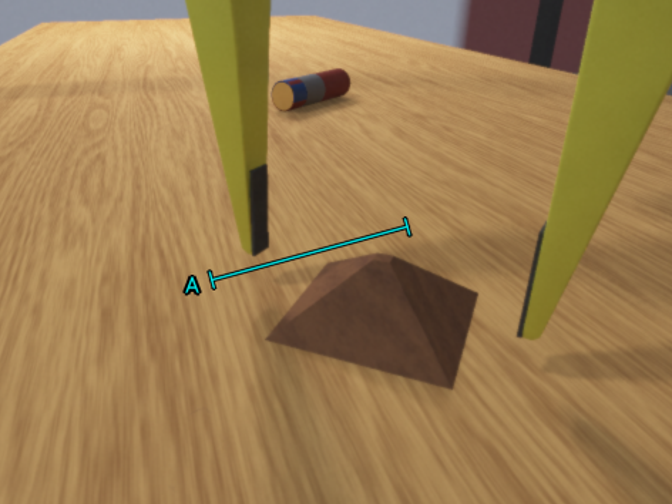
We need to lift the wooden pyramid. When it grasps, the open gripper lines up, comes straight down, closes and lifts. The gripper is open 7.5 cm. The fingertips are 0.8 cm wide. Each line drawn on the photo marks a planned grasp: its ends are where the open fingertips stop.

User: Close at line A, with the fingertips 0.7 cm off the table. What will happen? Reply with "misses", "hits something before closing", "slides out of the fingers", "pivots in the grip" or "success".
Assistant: misses
